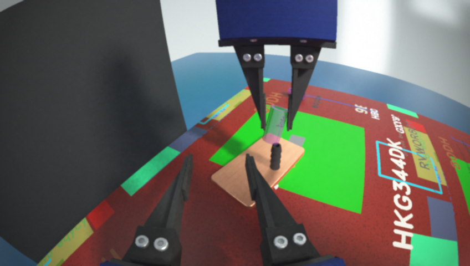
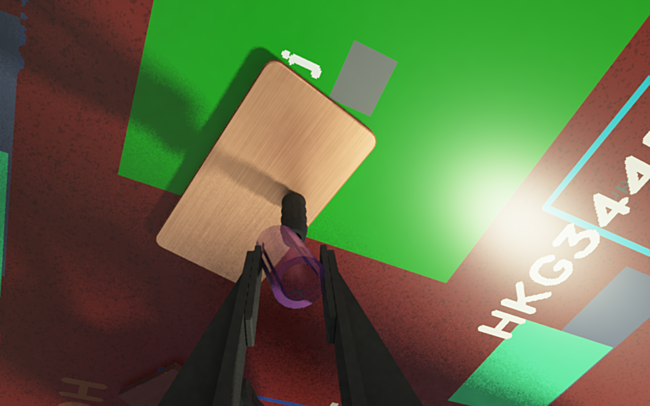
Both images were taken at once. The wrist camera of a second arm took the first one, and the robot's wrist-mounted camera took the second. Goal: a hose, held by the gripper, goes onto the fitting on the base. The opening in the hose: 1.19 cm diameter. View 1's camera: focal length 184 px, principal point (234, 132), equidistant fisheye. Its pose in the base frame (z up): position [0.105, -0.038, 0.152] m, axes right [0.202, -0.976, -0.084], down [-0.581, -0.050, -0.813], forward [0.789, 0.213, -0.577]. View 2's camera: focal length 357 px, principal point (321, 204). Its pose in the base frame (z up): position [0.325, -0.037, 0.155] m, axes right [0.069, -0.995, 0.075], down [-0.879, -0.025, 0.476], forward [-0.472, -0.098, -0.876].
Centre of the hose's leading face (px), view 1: (270, 140)
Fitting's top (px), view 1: (276, 145)
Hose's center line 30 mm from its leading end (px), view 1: (279, 111)
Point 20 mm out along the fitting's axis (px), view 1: (277, 128)
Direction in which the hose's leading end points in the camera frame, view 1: [-0.20, 0.90, 0.39]
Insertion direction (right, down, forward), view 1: [0.08, 0.81, 0.58]
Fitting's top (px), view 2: (294, 238)
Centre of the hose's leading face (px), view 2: (277, 245)
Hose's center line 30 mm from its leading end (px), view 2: (297, 278)
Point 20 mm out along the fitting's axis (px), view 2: (294, 271)
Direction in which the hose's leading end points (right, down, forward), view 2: [-0.32, -0.23, 0.92]
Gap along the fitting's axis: 5.4 mm
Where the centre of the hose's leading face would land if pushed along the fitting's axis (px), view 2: (277, 237)
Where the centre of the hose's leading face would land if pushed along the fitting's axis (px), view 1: (270, 144)
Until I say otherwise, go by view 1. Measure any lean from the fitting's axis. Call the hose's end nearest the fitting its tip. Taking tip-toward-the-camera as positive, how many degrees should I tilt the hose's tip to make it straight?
-15 degrees
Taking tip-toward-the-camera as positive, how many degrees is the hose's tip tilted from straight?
15 degrees
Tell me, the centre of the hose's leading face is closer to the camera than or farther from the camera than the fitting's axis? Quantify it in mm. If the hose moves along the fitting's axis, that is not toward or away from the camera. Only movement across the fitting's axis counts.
Farther, 0.3 mm
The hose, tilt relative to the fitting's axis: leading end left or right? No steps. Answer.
Left
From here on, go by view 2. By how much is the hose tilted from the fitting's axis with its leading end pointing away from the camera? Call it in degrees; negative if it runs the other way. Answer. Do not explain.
+15
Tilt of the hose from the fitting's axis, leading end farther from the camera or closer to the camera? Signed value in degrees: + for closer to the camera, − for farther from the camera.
-15
